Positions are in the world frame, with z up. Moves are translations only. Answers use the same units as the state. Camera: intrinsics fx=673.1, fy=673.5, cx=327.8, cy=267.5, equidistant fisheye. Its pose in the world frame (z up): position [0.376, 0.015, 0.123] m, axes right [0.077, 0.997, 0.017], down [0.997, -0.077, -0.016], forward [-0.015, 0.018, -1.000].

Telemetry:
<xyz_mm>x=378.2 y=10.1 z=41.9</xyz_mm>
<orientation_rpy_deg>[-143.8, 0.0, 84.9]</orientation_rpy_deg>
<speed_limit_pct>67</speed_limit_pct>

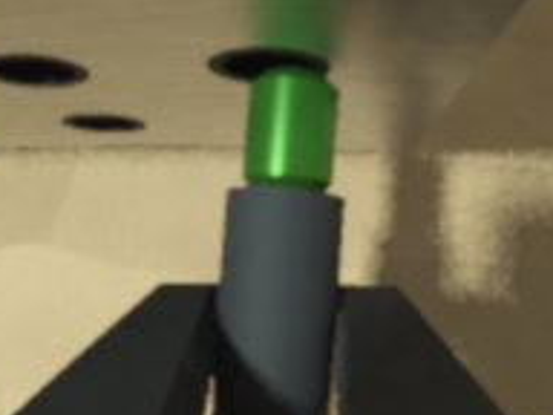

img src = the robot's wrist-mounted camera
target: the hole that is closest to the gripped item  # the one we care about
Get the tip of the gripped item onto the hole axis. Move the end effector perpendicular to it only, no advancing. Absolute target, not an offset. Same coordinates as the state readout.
x=377.9 y=7.1 z=44.6

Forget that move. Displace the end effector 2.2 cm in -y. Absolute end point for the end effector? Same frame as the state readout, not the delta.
x=378.2 y=-11.9 z=41.9
